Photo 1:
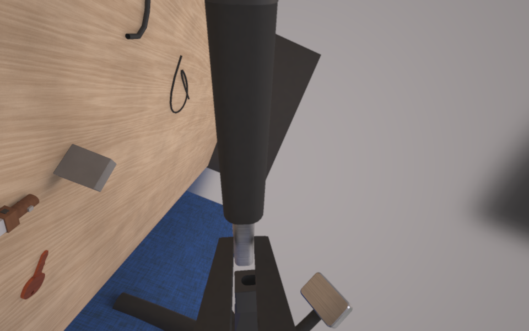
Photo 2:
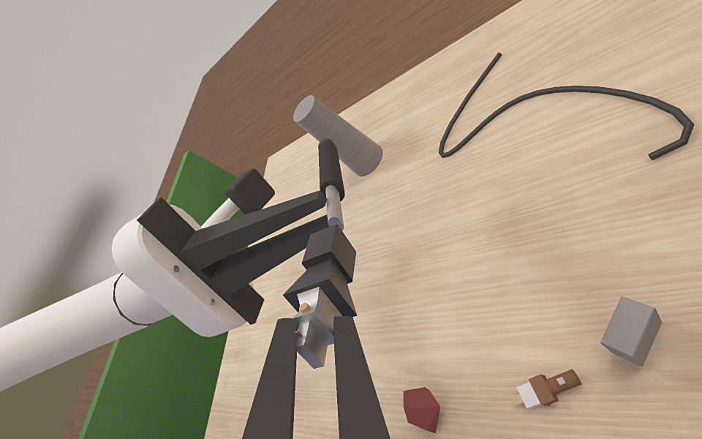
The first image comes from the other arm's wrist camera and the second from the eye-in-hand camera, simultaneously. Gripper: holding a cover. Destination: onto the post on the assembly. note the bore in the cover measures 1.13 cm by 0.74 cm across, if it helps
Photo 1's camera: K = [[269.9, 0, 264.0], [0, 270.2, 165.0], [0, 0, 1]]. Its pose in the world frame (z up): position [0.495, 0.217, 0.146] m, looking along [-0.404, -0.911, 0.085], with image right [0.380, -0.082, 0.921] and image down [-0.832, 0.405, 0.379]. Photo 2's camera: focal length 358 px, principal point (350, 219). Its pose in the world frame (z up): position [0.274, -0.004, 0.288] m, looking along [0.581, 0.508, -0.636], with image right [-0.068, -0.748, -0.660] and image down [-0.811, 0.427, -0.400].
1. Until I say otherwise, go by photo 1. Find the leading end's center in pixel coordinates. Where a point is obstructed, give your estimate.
(250, 280)

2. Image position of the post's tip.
(244, 260)

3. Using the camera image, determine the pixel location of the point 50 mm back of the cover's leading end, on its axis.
(250, 326)

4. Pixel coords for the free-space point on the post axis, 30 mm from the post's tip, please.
(244, 284)

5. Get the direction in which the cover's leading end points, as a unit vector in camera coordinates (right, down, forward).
[0.02, -0.87, -0.50]

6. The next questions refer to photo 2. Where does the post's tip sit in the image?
(335, 225)

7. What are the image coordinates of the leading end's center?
(333, 243)

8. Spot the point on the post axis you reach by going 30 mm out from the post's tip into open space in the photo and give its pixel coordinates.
(339, 256)

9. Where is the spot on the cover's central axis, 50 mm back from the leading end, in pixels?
(315, 327)

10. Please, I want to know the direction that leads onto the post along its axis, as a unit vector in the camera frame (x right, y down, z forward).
[-0.09, -0.49, 0.87]

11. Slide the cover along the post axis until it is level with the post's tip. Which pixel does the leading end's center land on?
(331, 220)

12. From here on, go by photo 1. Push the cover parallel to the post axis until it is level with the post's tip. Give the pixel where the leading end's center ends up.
(250, 260)

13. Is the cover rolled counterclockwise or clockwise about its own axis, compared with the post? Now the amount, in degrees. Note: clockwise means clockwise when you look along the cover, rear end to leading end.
clockwise, 2°

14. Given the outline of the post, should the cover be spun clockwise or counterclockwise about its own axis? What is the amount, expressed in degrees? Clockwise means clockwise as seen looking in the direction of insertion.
counterclockwise, 2°

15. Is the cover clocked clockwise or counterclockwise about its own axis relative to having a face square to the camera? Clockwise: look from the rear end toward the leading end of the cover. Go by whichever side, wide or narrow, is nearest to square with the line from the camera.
clockwise

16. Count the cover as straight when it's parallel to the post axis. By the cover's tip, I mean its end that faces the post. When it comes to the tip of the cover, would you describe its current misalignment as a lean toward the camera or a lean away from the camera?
Away

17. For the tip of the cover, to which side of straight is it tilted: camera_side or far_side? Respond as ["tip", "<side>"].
["tip", "far_side"]

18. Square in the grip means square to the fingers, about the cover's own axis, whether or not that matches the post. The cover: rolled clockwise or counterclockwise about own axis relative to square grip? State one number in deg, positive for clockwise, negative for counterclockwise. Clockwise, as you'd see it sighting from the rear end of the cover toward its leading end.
-32

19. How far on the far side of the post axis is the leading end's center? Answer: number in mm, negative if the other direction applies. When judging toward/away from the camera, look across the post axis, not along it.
0

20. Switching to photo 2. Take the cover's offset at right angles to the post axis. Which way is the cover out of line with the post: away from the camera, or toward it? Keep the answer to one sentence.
It is out of line toward the camera.

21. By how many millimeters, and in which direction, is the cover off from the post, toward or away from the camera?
3 mm toward the camera
